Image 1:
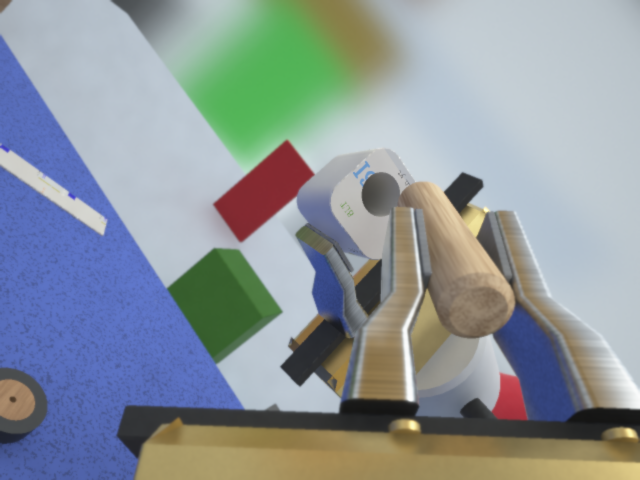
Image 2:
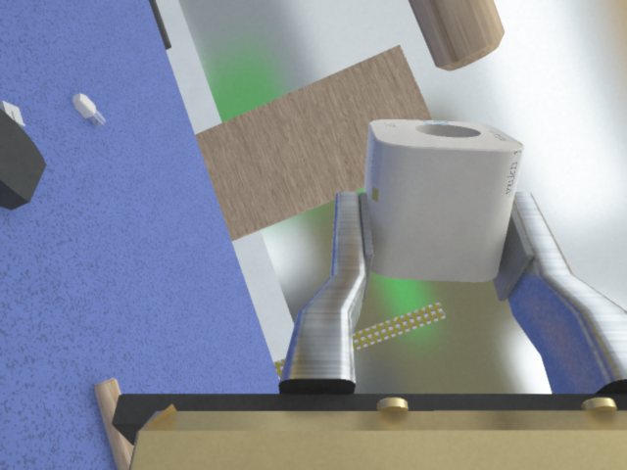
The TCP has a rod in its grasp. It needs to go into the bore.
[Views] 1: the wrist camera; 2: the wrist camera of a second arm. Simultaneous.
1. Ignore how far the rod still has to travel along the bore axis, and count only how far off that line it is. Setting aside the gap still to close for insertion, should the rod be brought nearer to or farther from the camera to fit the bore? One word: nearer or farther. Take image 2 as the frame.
farther
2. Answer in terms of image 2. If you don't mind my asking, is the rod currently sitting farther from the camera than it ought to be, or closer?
closer
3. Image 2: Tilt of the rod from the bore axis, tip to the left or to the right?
Right
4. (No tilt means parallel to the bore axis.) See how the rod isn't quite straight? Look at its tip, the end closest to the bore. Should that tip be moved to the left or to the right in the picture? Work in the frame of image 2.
Left
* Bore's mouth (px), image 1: (381, 194)
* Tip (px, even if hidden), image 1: (420, 202)
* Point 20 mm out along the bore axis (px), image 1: (414, 194)
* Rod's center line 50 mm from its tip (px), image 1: (458, 274)
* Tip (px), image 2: (472, 58)
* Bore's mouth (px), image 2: (447, 130)
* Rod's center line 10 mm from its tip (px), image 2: (455, 13)
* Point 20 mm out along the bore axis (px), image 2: (460, 42)
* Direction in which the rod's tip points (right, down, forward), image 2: [0.47, 0.82, 0.32]
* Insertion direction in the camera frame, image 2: [-0.03, 0.91, 0.41]
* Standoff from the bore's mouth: 16.9 mm
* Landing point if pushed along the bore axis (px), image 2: (460, 135)
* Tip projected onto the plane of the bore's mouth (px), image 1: (392, 201)
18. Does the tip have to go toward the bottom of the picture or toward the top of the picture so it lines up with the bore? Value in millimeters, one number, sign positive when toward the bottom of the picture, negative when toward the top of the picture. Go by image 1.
-2.3
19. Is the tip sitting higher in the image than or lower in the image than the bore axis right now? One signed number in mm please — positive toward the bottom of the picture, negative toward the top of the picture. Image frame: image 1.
+2.3
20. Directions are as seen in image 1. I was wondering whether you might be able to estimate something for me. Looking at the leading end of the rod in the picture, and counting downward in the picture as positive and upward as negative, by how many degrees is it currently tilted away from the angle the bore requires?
-18°
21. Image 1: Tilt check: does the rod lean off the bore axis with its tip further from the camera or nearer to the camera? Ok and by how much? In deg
Further, 24°
